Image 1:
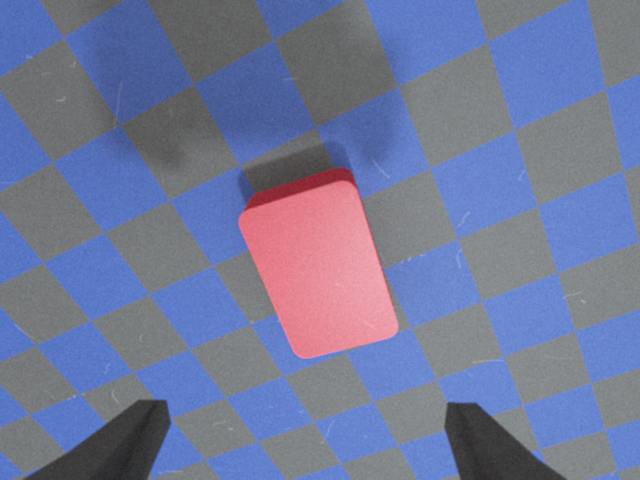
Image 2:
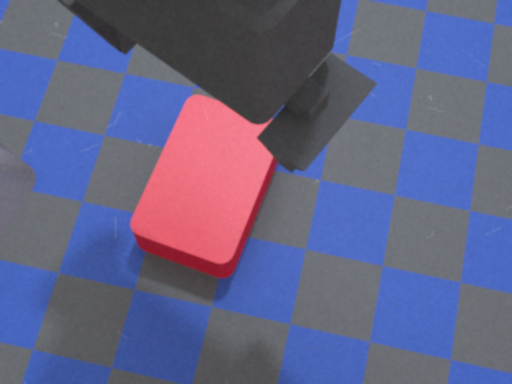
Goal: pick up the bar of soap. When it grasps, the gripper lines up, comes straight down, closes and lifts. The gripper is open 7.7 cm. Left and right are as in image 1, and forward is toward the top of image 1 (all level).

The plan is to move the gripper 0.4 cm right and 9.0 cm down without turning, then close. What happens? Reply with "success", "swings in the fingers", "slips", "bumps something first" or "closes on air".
success

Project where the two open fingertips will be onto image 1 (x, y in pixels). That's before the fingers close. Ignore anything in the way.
(243, 266) and (405, 266)

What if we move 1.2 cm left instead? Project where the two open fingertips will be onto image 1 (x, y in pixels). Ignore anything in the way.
(127, 410) and (401, 412)

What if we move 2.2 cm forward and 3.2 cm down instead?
(194, 286) and (428, 286)
